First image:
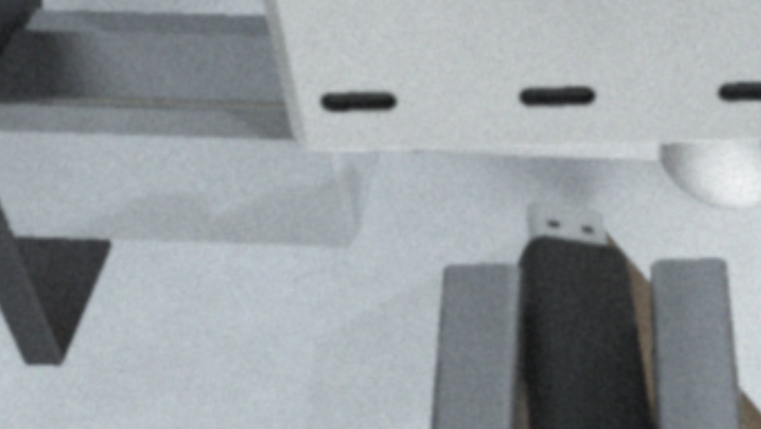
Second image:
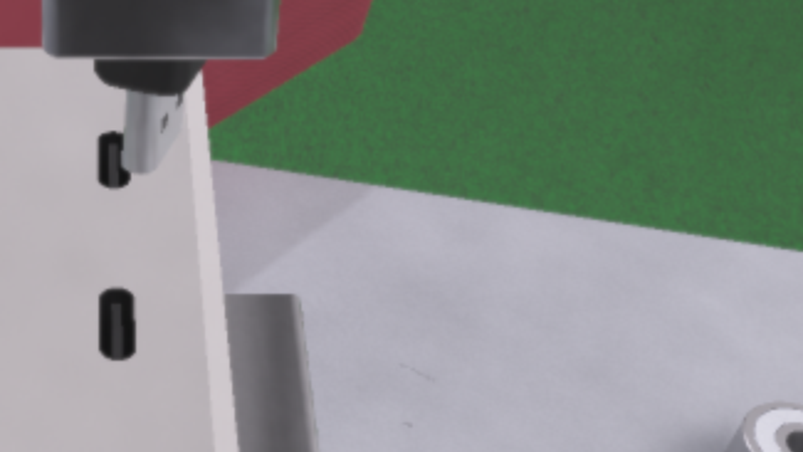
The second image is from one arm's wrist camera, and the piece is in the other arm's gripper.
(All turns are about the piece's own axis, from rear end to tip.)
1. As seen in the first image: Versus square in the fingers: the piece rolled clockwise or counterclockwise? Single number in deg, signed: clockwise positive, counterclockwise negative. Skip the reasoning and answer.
20
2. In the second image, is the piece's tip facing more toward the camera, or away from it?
Away
